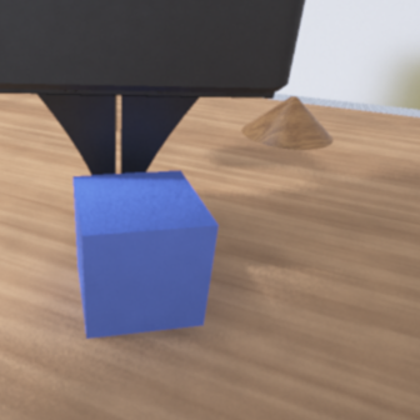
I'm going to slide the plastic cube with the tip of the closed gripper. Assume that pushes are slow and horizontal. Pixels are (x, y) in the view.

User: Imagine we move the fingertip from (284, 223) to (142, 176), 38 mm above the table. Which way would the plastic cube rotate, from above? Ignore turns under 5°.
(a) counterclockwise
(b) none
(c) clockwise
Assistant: a
